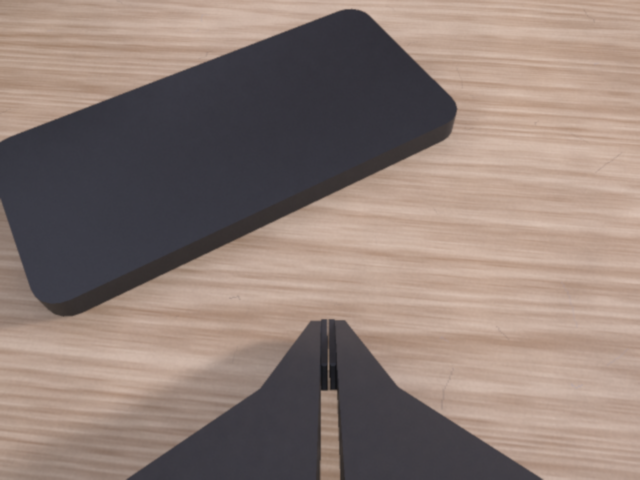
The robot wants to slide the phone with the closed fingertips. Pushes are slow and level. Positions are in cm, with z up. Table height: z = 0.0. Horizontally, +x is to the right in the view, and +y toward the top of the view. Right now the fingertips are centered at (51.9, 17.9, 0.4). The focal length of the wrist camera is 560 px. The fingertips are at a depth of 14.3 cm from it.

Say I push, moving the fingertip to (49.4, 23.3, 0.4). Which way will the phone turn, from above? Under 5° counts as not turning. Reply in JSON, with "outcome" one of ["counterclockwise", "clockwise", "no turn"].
{"outcome": "no turn"}
